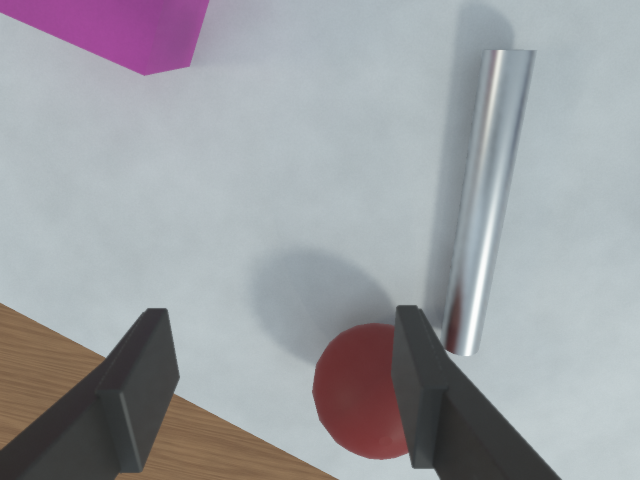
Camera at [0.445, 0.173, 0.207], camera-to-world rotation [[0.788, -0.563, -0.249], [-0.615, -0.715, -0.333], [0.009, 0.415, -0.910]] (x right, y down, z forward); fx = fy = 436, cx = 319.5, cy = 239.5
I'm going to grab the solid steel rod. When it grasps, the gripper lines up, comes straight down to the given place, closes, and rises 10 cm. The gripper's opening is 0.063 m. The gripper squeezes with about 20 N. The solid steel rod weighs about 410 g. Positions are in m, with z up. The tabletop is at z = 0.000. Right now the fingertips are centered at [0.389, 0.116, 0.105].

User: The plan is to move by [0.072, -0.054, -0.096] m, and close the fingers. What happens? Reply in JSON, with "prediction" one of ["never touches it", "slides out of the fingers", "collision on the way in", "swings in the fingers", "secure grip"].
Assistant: {"prediction": "secure grip"}
